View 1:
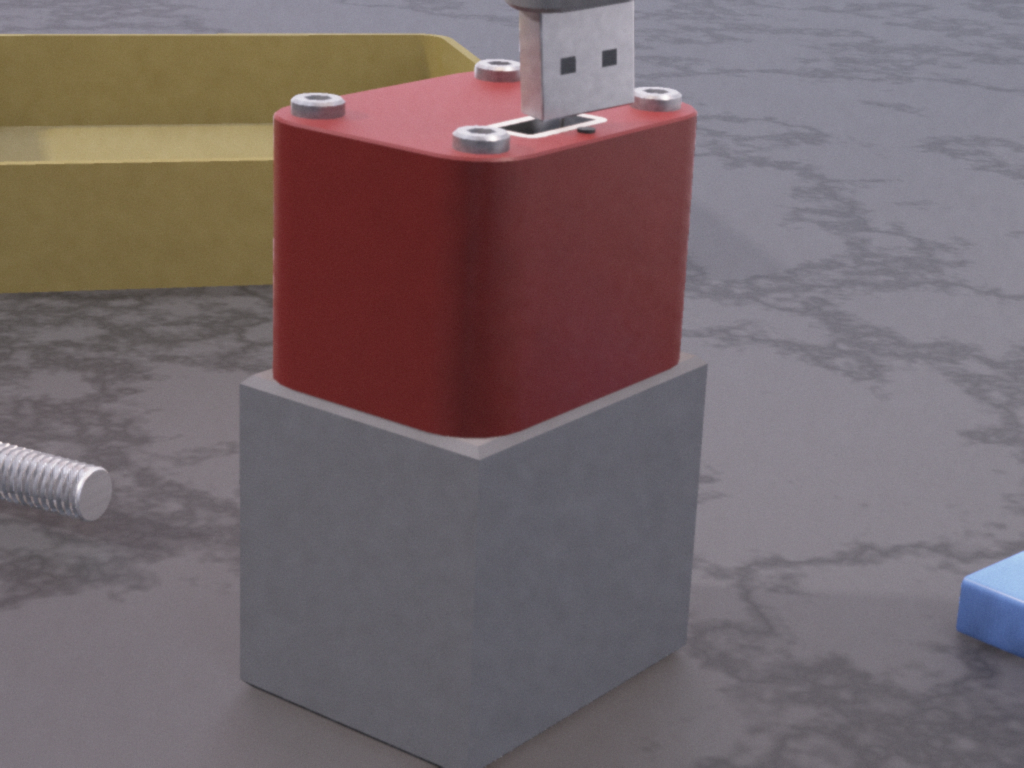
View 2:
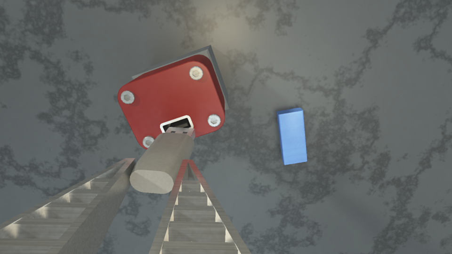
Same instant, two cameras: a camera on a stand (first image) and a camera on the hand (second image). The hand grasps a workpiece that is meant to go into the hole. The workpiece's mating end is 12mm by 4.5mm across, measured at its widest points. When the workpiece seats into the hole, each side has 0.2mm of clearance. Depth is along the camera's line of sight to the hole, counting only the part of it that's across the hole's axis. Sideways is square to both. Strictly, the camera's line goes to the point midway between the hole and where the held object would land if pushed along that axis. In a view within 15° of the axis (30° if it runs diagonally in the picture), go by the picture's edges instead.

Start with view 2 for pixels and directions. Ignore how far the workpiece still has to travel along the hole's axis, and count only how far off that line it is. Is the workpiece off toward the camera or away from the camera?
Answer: away from the camera

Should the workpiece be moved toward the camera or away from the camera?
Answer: toward the camera

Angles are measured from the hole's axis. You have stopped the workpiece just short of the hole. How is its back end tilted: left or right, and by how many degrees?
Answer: Left, 4.5°

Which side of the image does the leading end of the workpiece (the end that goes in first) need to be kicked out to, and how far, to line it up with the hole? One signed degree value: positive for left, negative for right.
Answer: 4.5°

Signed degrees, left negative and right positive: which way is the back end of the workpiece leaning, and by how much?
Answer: -4.5°

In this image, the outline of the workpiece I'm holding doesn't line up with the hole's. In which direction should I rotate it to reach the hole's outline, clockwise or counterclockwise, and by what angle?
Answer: Counterclockwise, 21.1°.

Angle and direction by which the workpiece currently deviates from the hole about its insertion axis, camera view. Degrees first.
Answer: 21.1° clockwise

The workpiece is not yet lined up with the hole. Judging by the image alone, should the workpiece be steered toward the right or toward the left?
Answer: Toward the left

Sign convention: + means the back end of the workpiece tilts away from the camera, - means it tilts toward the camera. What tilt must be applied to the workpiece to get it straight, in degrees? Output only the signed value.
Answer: -4.0
